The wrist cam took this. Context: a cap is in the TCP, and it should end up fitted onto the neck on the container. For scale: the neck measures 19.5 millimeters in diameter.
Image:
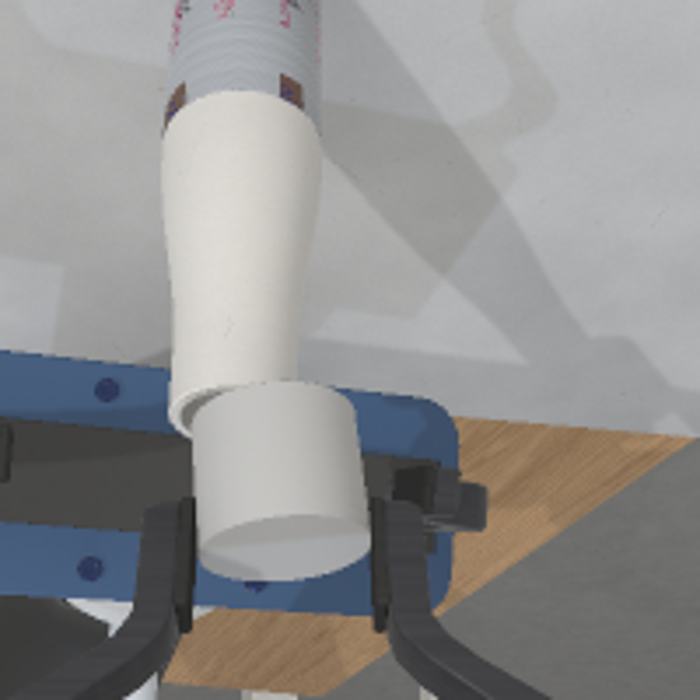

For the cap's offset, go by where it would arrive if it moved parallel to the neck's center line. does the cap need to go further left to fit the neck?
yes
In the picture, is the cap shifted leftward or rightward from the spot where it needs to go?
It's shifted rightward.
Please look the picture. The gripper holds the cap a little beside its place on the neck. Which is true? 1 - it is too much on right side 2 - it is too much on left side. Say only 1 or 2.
1
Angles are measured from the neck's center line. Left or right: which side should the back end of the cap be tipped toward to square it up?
Left
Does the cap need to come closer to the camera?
No.
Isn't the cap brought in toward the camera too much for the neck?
Yes
